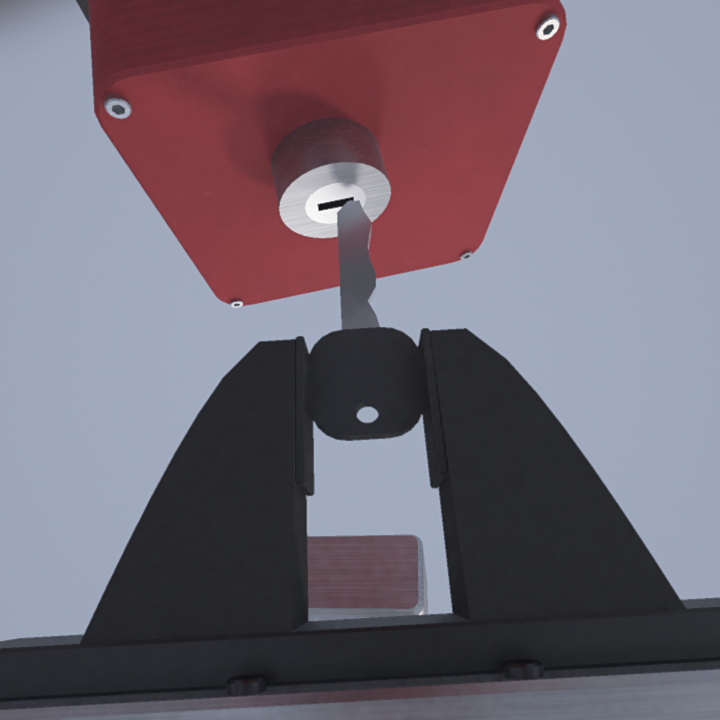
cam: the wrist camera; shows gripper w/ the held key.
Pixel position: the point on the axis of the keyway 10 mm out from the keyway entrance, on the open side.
[345, 241]
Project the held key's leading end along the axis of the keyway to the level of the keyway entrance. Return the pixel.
[351, 195]
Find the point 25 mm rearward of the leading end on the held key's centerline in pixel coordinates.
[360, 301]
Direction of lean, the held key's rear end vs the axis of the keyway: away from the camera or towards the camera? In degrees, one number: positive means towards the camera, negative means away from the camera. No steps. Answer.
7
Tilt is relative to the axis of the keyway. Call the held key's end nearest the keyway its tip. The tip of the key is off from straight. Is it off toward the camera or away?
away
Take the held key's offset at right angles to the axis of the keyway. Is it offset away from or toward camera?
Toward
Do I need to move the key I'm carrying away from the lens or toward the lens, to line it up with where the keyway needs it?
I need to move it away from the lens.
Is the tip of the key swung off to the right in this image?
Yes.
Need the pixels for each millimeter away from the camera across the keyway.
2.8
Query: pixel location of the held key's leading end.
[354, 204]
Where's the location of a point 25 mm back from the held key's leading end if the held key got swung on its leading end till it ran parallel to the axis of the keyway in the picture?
[380, 305]
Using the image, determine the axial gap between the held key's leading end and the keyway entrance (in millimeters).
2.4
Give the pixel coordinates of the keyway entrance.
[335, 203]
